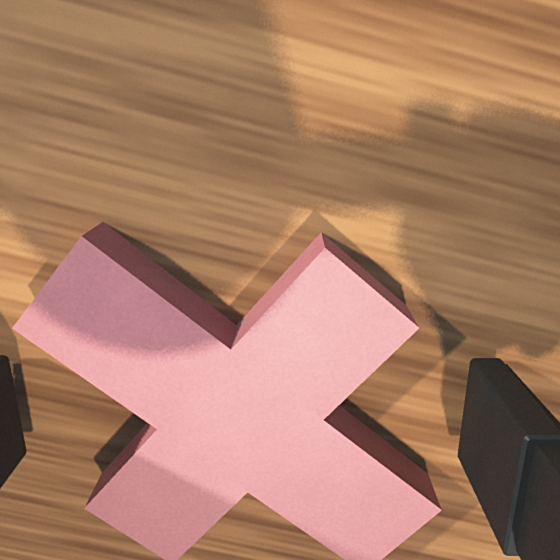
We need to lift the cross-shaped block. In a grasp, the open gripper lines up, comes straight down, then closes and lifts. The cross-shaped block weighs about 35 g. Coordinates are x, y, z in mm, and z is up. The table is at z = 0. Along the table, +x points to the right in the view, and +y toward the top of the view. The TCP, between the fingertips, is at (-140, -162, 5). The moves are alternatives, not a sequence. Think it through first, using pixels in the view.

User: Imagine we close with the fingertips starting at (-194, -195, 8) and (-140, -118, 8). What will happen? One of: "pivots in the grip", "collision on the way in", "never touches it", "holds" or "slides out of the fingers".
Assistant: Open fingertips: (8, 536) and (235, 203)
Their height above the table: 8 mm
Way in: clear.
The fingers overlap it by 3 mm from their tips.
Width at the pads: 52 mm
Once gripped, the pads press on it about 5° from head-on.
Weight: about 35 g
Center of mass: (242, 408), 25 mm horizontally from the middle of where it's gripped
The pads can hold that.
Answer: holds

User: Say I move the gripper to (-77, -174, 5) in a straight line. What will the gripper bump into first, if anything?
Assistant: Path of the gripper's tip: (239, 407) to (531, 458)
Height above the table: 5 mm to 5 mm
After 21 mm, a finger hits the cross-shaped block at (108, 486).
Answer: The cross-shaped block

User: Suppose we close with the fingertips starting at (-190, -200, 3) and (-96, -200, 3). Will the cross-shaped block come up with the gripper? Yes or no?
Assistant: Open fingertips: (38, 536) and (431, 540)
Their height above the table: 3 mm
Way in: clear.
The fingers overlap it by 8 mm from their tips.
They meet a corner or a slope.
That's too steep for friction to hold.
Answer: No

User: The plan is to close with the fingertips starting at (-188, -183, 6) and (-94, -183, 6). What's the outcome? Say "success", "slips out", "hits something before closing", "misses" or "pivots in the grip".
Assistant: Open fingertips: (28, 488) and (450, 492)
Their height above the table: 6 mm
Way in: clear.
The fingers overlap it by 5 mm from their tips.
Width at the pads: 76 mm
Once gripped, the pads press on it head-on.
Weight: about 35 g
Center of mass: (242, 408), 20 mm horizontally from the middle of where it's gripped
The pads can hold that.
Answer: success
